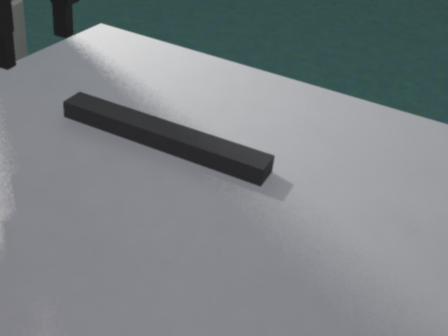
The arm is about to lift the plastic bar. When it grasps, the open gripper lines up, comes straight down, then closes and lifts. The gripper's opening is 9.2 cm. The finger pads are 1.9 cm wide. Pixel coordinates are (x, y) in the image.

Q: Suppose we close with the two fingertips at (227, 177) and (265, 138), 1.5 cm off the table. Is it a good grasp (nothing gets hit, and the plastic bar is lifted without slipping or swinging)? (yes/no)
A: yes
